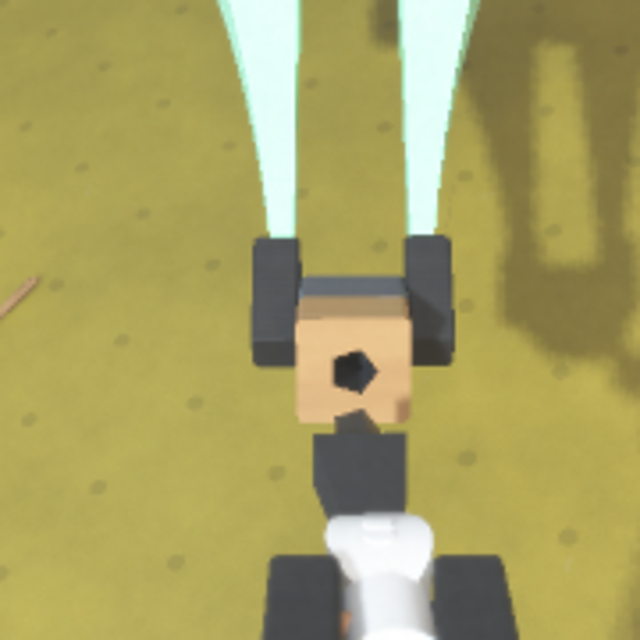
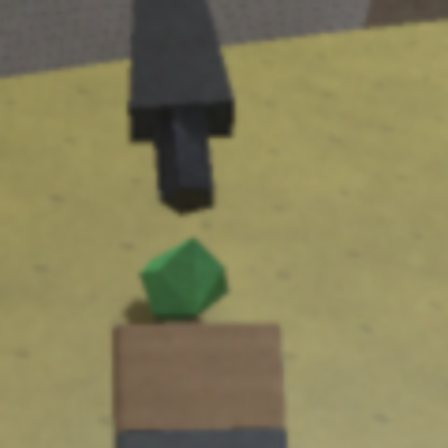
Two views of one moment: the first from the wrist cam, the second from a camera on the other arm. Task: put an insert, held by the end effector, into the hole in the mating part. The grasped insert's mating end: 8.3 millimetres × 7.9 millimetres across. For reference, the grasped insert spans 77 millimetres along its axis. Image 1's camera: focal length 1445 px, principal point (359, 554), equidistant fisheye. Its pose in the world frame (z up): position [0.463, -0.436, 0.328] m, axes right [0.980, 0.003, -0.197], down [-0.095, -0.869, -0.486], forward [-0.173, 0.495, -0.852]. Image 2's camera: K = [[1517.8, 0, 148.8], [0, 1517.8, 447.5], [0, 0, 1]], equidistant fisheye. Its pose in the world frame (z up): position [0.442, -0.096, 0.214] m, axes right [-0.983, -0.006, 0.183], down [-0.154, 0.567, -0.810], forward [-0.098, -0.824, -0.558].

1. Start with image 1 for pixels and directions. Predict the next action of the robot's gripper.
Swing the insert's rear end 3.4° left, pivoting on its tip. Move the insert 1.4 mm towards the camera. Then slide it straight in.
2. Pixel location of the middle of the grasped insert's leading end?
(354, 429)
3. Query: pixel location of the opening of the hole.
(353, 371)
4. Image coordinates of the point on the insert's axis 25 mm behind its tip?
(365, 488)
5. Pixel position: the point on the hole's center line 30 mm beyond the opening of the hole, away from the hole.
(354, 431)
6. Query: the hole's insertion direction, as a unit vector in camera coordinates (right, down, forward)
[-0.01, -0.45, 0.89]
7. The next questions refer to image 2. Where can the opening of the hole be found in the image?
(195, 359)
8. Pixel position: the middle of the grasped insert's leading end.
(189, 201)
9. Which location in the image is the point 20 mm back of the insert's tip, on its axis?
(177, 87)
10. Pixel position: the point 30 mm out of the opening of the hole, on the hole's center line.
(189, 170)
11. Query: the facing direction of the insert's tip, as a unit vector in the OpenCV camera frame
[0.07, 0.92, -0.38]
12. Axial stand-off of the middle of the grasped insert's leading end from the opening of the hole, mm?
25.7 mm
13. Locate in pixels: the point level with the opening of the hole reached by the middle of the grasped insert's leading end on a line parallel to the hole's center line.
(194, 363)
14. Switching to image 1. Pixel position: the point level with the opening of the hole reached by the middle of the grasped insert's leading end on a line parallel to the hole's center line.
(354, 378)
